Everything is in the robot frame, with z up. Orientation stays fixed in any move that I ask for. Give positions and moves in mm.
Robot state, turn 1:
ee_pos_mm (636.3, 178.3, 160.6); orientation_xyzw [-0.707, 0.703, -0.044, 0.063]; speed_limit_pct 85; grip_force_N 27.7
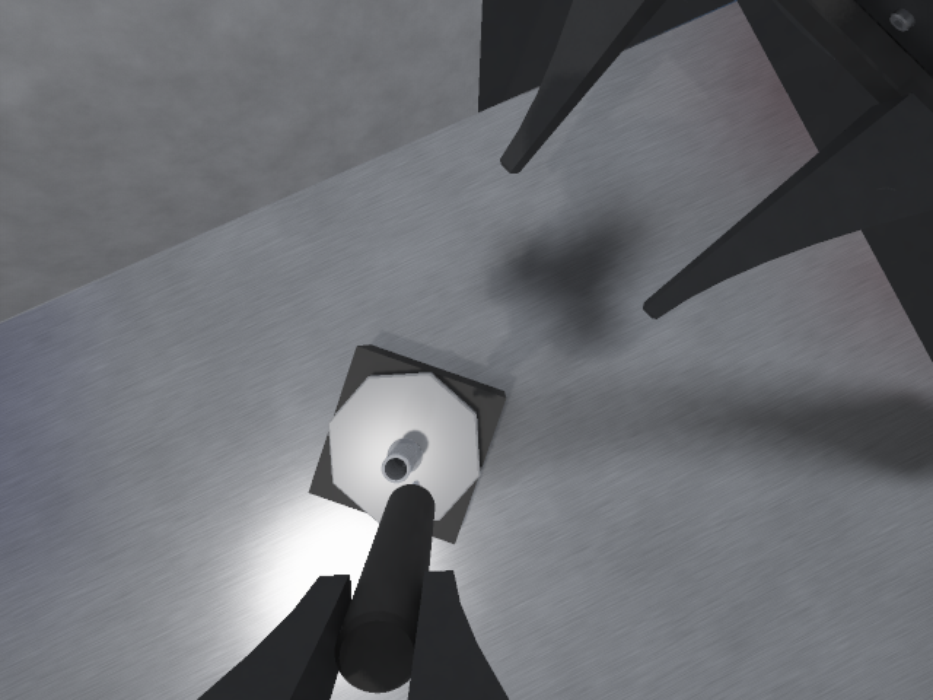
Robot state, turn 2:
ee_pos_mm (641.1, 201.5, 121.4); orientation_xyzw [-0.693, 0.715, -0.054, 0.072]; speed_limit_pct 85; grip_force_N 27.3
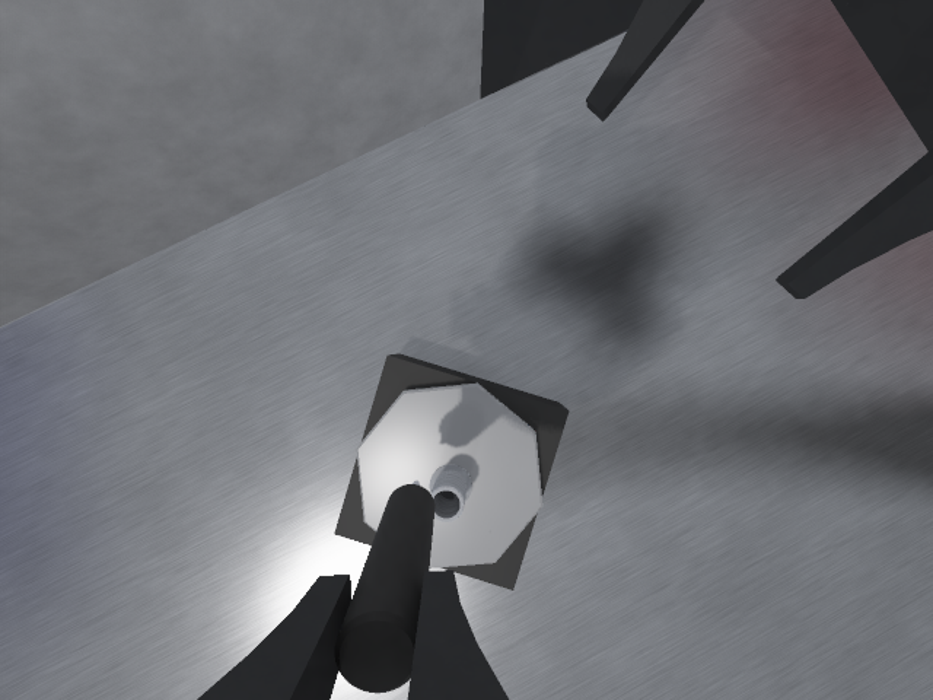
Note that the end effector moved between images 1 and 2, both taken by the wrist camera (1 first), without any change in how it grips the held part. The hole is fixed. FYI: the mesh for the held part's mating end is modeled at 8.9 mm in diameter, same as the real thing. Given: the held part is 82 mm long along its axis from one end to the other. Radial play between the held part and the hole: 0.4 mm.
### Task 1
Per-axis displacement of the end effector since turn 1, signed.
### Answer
(4.8, 23.2, -39.2)

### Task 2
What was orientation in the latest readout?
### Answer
[-0.693, 0.715, -0.054, 0.072]
